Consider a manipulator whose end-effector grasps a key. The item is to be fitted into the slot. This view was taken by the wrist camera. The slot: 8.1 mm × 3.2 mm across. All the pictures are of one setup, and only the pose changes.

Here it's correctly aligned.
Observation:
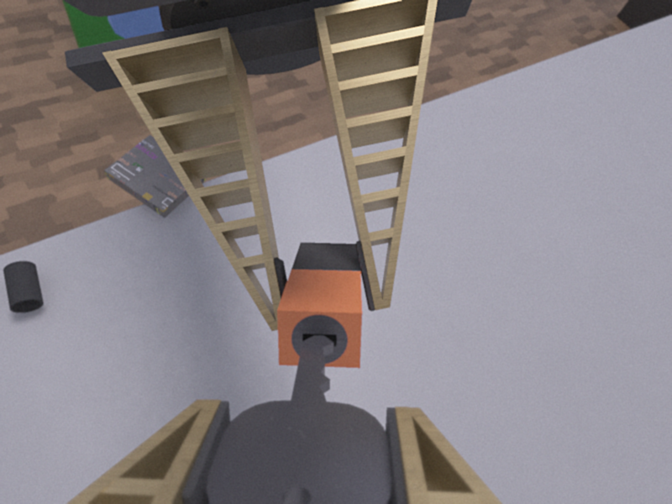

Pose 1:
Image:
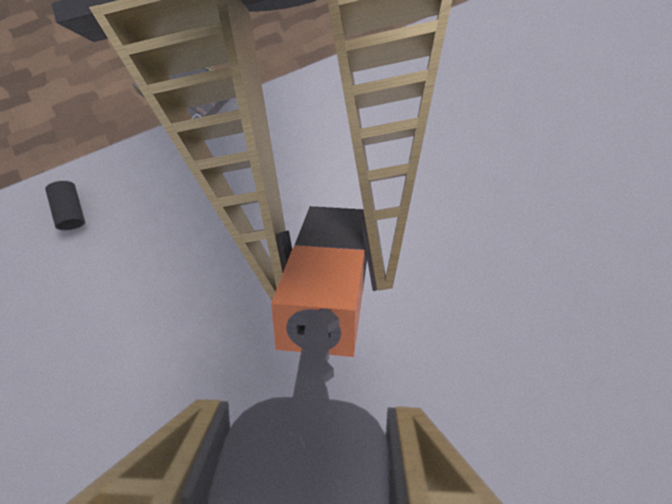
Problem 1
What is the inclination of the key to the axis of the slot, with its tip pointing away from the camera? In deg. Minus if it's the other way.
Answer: -2
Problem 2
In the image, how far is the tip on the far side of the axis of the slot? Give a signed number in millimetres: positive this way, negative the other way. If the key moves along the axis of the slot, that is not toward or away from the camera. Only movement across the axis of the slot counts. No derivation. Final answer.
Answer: -7
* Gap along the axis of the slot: 1 mm

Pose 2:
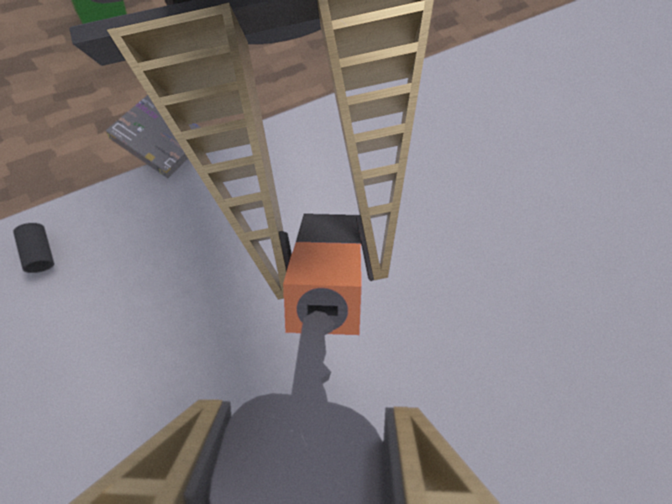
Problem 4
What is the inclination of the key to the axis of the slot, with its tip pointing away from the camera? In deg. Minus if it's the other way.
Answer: -7
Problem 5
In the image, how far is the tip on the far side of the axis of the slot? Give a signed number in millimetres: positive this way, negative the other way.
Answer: -6
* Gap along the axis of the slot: 12 mm

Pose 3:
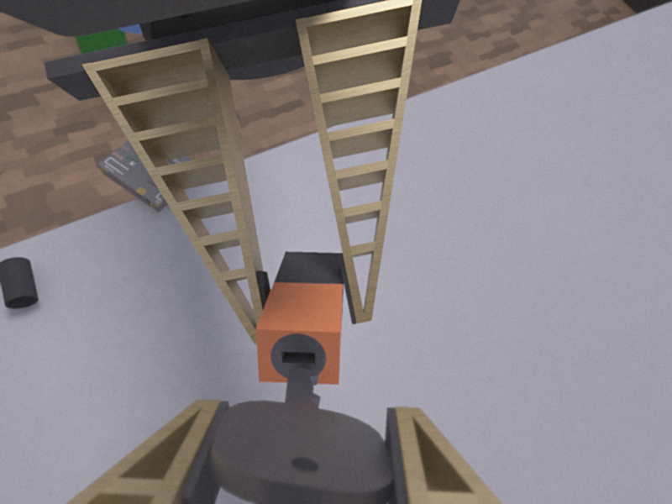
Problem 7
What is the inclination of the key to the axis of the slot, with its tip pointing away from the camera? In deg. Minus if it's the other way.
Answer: 19
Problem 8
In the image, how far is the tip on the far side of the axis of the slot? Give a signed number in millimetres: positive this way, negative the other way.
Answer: 4
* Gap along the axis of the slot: 1 mm

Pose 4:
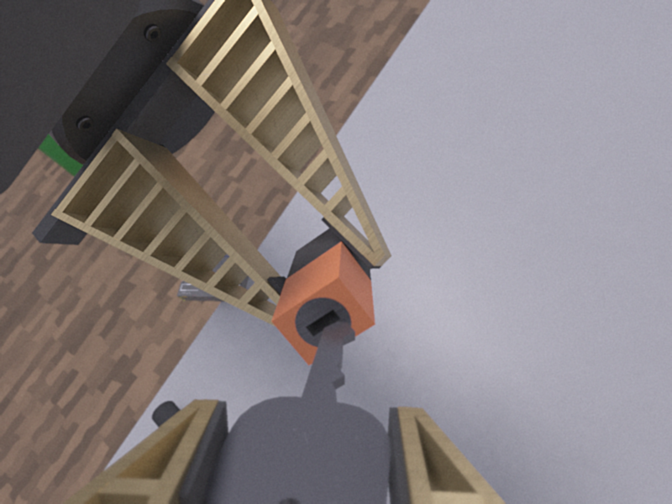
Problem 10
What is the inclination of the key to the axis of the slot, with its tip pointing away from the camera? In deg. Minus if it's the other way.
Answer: -9
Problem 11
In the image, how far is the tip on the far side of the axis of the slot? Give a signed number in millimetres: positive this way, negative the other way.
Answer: -1
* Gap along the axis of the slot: 2 mm

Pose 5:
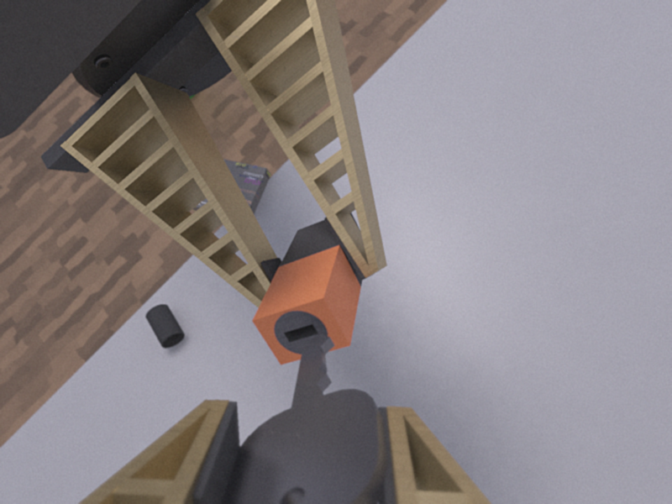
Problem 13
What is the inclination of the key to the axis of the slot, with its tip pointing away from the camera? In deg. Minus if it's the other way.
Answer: 11
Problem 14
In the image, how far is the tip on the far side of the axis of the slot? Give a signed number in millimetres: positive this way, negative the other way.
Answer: -2
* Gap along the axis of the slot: 2 mm

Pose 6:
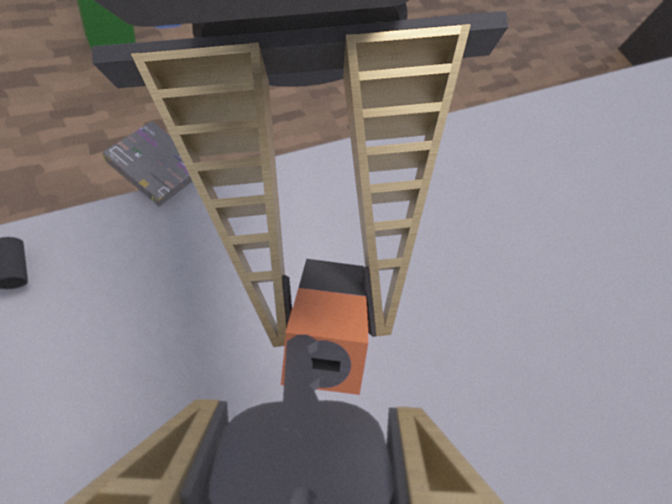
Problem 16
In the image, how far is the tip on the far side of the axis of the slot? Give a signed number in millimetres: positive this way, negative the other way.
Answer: -6
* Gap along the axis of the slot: 0 mm

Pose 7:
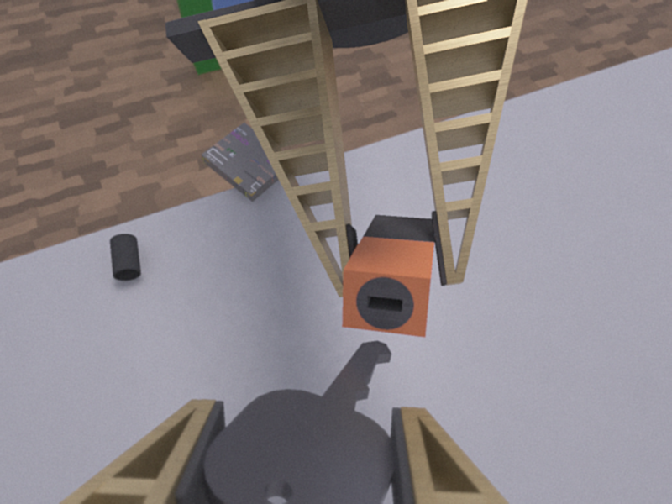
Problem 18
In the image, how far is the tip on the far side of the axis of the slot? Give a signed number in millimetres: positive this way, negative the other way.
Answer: 9
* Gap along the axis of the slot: 3 mm
